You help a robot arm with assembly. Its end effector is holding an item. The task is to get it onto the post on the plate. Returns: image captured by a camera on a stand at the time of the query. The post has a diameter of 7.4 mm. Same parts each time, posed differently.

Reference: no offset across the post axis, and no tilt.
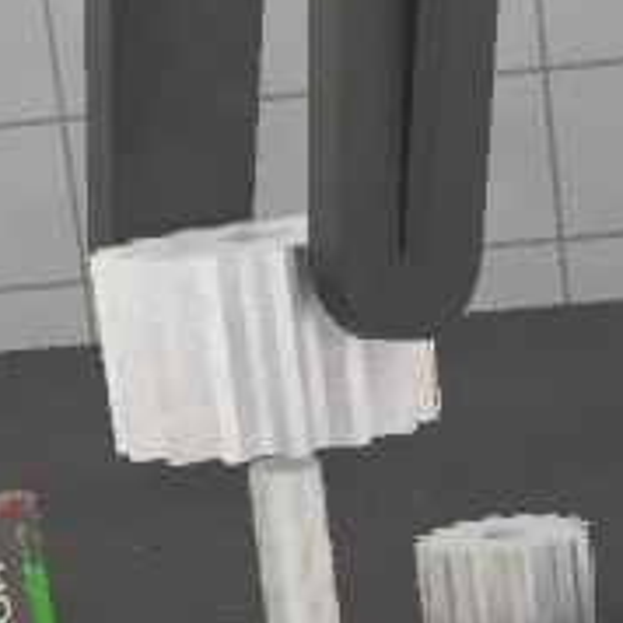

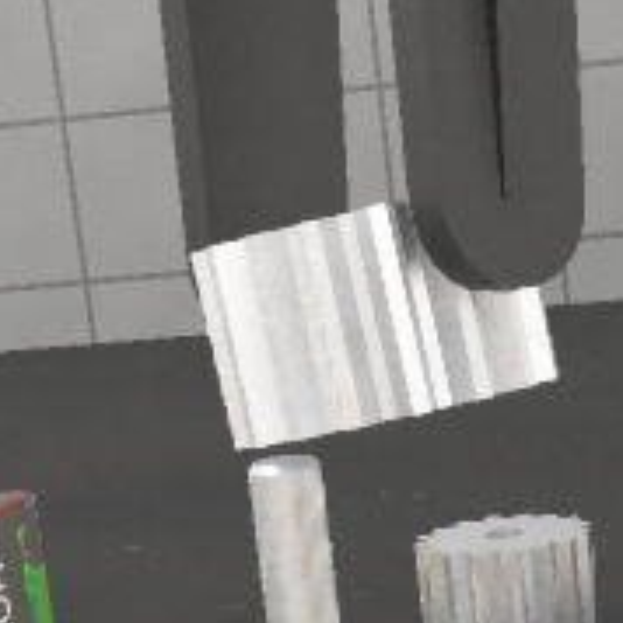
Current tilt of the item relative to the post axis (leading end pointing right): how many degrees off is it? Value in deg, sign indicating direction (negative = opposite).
6
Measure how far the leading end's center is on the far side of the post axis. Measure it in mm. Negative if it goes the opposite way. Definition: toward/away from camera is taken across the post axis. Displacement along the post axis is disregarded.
-5
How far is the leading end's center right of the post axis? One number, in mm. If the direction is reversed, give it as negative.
12
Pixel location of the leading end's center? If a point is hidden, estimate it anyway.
(397, 412)
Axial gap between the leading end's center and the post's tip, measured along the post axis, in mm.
4 mm

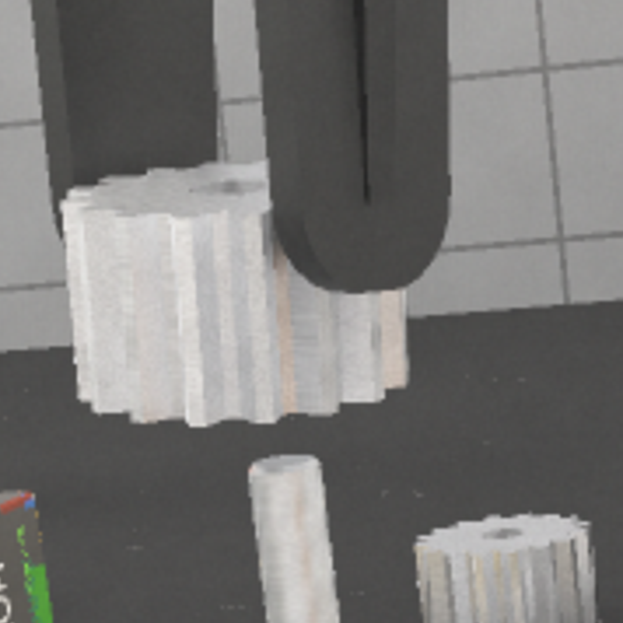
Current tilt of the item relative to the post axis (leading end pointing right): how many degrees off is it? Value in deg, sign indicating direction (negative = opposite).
-3
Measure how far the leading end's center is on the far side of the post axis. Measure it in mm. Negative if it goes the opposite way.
-2
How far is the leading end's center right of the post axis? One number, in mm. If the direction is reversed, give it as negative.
-3
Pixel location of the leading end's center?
(245, 383)
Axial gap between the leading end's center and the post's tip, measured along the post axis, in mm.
9 mm

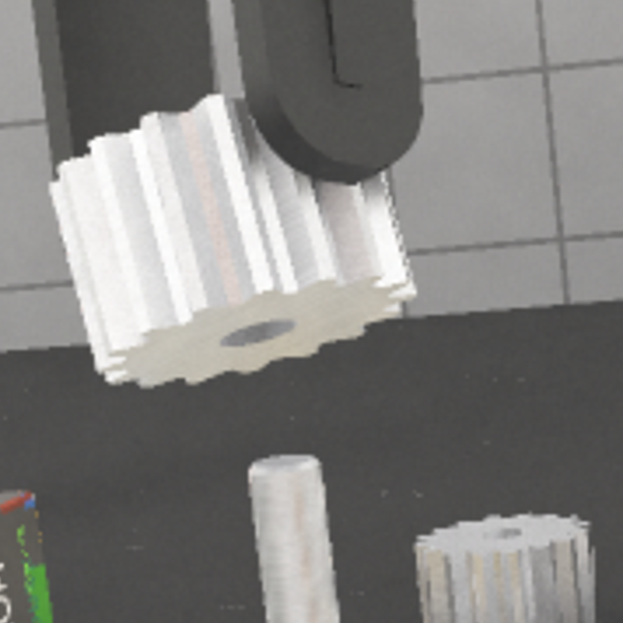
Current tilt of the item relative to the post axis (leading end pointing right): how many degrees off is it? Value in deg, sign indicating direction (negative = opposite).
8
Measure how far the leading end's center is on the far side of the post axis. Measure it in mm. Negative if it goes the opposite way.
1
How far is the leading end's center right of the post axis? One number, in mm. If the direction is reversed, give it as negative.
-1
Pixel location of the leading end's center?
(257, 333)
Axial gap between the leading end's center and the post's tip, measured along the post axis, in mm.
13 mm

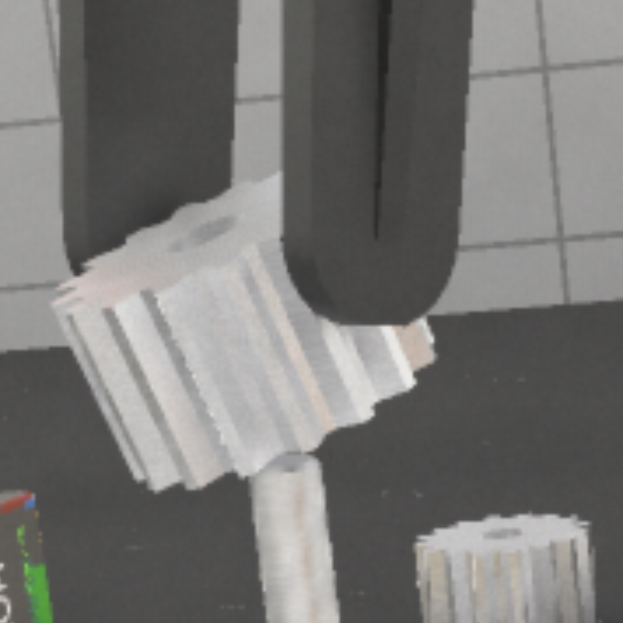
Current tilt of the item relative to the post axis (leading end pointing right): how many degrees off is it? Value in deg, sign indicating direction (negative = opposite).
17
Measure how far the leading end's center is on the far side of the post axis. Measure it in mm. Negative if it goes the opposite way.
-1
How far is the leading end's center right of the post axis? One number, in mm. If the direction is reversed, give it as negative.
1
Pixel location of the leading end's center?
(284, 409)
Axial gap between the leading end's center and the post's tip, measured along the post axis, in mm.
5 mm
